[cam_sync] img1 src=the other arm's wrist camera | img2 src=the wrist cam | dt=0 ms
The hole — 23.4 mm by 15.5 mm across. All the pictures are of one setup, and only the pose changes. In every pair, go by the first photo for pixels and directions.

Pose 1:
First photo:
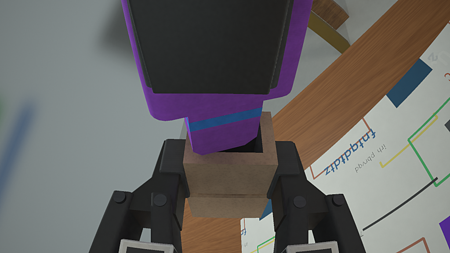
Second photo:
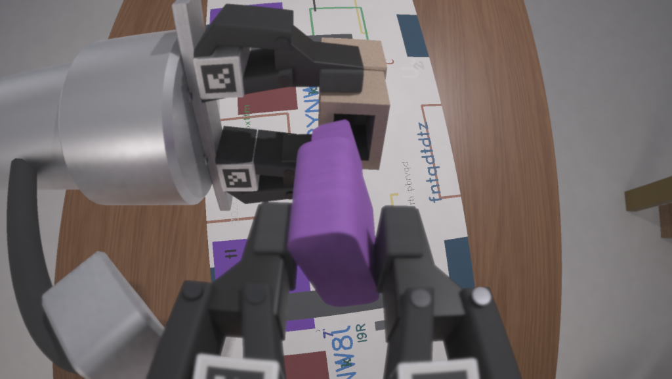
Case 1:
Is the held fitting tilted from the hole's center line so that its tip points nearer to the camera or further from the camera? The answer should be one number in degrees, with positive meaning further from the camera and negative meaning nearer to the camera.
0
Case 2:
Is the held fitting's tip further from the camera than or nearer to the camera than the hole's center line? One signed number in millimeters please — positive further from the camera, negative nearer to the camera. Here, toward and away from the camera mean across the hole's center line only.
-5.8
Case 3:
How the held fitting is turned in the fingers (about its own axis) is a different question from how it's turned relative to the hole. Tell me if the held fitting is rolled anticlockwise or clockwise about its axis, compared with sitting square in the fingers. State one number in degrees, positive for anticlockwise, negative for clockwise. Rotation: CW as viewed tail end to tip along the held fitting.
17
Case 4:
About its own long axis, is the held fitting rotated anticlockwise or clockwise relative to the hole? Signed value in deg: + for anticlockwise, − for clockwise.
18
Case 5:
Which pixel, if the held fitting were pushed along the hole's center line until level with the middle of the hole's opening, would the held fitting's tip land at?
(219, 147)
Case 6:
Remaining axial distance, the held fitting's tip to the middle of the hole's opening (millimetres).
4.9 mm

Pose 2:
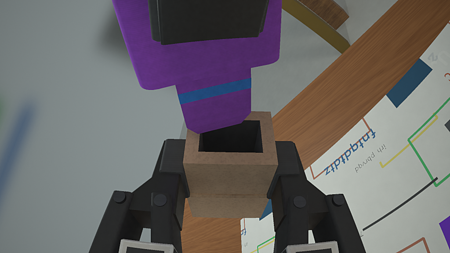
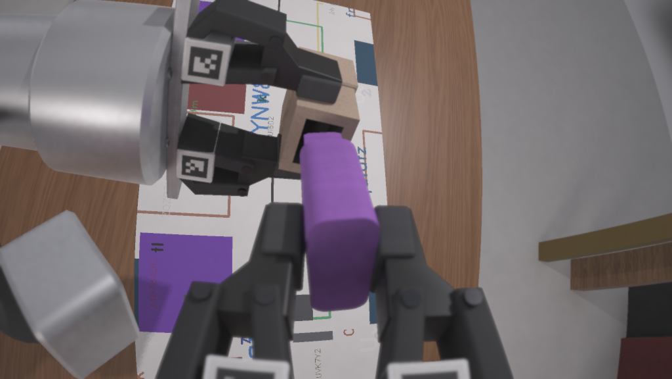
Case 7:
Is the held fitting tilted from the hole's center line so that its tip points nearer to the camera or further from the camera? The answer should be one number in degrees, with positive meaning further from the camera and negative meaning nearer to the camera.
-3
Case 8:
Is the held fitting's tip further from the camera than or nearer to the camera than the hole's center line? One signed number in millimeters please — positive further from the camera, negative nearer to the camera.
-0.2
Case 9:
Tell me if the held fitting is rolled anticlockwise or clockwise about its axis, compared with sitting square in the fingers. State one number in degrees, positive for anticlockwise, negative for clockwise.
0
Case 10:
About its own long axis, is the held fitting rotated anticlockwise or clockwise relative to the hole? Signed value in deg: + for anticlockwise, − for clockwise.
16
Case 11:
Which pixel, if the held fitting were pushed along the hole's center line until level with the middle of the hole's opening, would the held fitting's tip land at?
(216, 135)
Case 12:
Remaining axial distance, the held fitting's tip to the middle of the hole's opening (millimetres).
9.2 mm
